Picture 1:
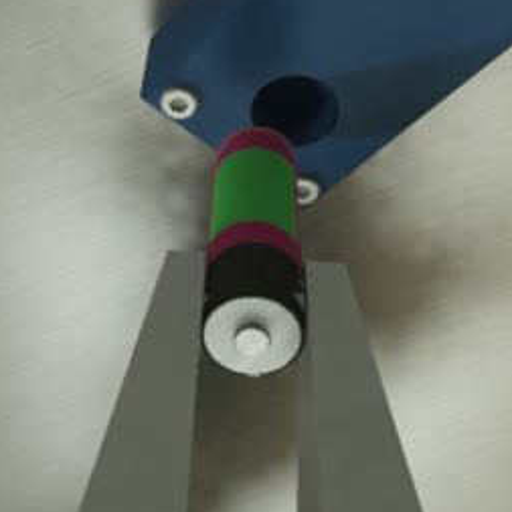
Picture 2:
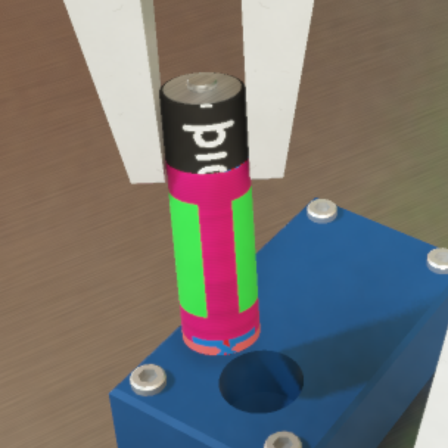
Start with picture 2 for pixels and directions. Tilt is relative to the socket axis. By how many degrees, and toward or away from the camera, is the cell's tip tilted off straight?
10 degrees, toward the camera.
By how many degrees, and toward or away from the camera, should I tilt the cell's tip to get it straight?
10 degrees, away from the camera.
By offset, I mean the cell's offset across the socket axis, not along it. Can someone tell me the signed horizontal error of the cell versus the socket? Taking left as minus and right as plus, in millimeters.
-7.0 mm
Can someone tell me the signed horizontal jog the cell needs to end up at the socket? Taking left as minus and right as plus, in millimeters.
+7.0 mm
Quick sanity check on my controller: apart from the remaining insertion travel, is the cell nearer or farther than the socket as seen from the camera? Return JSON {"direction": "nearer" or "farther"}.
{"direction": "nearer"}
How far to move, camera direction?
0.7 mm away from the camera.
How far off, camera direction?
0.7 mm too close to the camera.
